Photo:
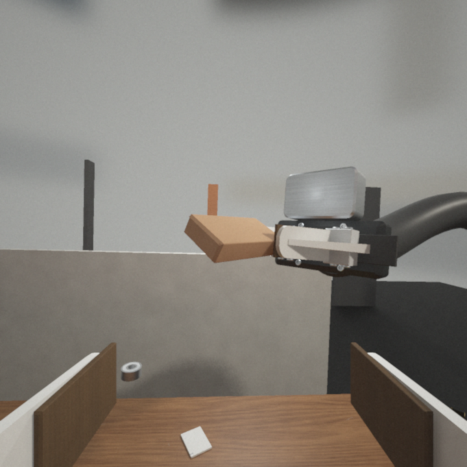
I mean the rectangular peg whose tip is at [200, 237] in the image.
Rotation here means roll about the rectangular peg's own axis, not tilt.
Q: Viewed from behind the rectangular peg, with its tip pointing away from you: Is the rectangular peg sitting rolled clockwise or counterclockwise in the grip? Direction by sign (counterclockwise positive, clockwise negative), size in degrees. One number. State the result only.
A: +30
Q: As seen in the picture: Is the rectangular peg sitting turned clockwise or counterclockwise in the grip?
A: Clockwise
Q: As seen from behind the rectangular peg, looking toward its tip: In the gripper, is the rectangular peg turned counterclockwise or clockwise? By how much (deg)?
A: Counterclockwise, 30°
